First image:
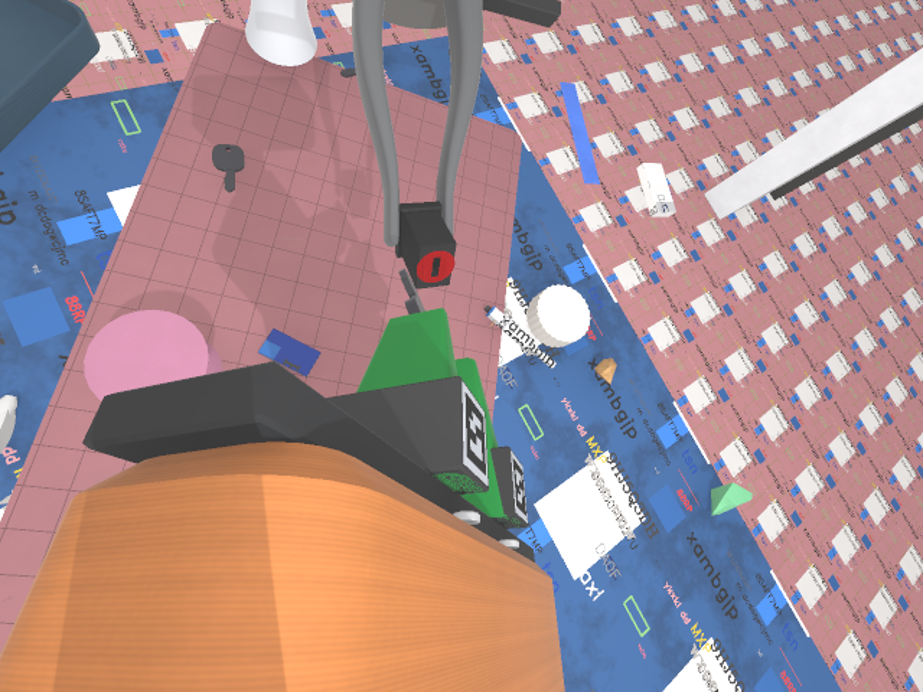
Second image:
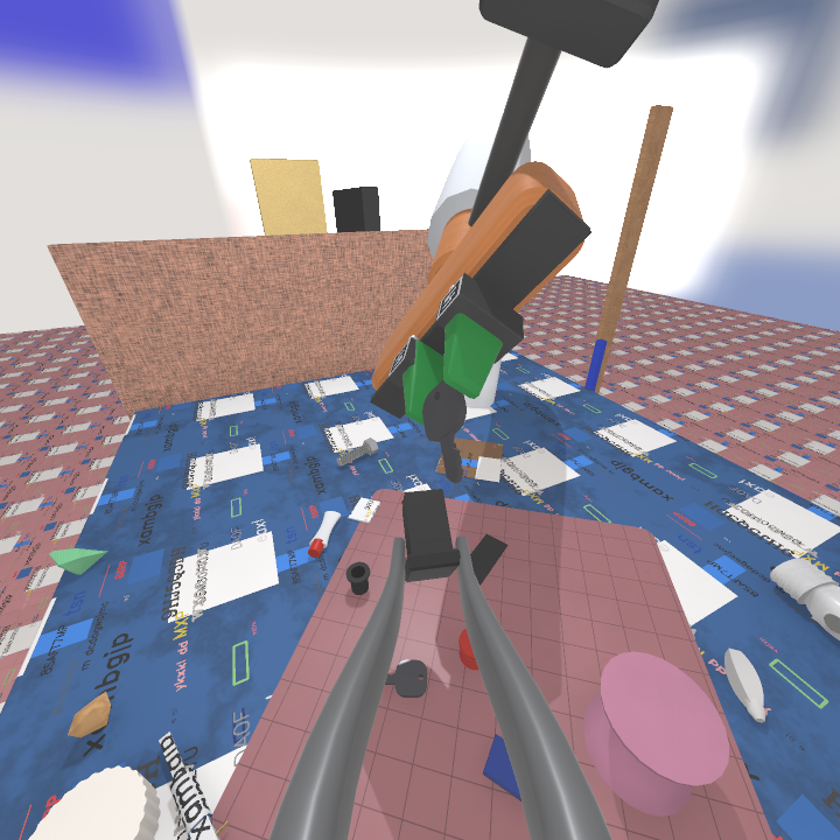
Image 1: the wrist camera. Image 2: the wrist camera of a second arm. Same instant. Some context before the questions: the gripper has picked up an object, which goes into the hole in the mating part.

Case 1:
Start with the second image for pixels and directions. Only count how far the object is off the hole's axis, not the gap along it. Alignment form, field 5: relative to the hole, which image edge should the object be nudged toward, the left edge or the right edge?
Left edge
